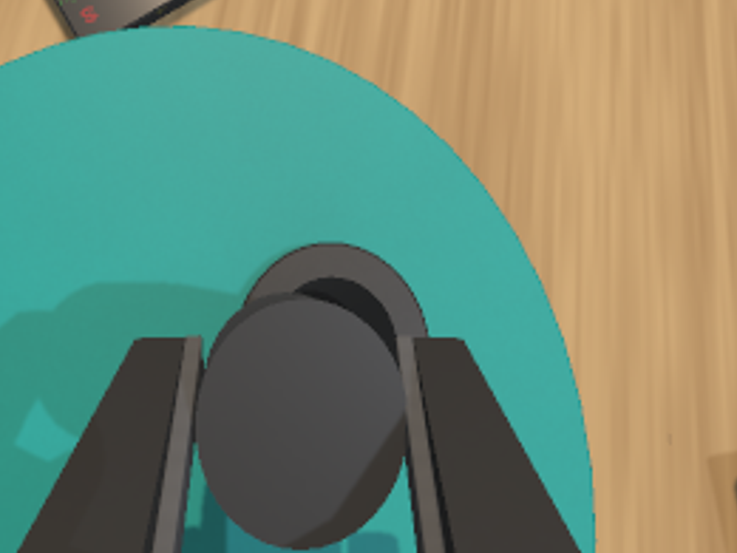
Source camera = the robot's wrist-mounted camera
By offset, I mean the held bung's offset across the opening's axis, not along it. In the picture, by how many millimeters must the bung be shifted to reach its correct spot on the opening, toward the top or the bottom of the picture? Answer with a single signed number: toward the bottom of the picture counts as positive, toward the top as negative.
-0.9 mm
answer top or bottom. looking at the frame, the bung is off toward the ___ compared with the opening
bottom
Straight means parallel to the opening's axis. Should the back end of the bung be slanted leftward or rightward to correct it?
It should be slanted leftward.
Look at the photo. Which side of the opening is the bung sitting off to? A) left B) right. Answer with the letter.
A
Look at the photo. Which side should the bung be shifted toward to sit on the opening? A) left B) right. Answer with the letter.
B
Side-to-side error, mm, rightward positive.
-8.1 mm
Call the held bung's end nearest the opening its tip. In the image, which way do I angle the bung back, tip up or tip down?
Tip down
